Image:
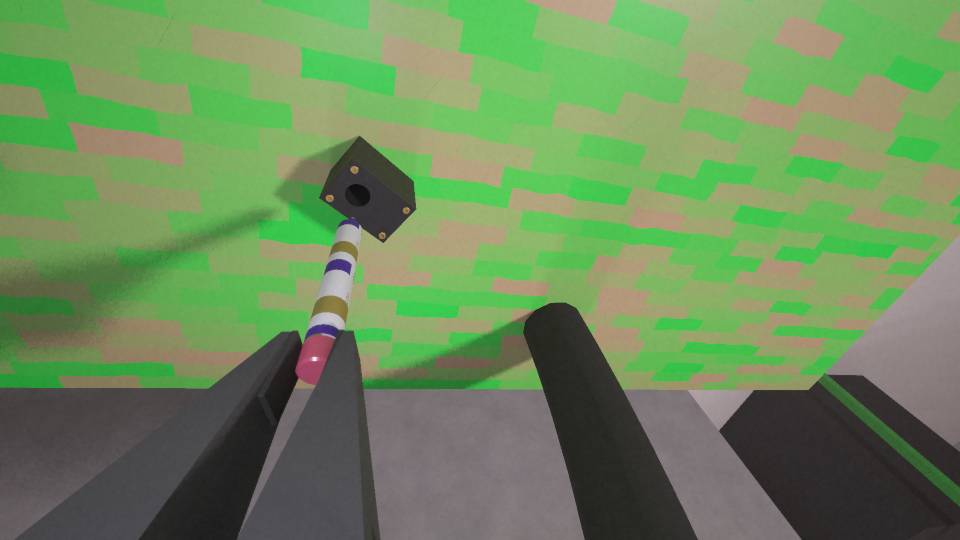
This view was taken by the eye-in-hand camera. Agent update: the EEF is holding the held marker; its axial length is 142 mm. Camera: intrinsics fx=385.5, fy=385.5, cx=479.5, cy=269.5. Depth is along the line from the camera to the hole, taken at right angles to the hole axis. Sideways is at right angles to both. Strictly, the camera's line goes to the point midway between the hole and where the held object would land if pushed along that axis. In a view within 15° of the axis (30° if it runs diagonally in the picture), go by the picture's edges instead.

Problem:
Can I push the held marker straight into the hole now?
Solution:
Not yet. Move the held marker 5.0 mm closer to the camera. Then guide it straight in.

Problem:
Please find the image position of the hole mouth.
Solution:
[357, 195]

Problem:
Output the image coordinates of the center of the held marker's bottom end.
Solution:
[352, 218]

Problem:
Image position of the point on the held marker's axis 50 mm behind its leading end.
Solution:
[344, 254]

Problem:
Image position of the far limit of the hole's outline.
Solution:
[355, 206]

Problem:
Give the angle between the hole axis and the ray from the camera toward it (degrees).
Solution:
23.6 degrees

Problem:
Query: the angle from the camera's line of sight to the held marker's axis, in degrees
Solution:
25.3 degrees

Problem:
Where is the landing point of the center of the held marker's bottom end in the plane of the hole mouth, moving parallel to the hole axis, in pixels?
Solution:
[356, 201]

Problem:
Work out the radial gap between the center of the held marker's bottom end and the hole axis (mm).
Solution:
5.0 mm
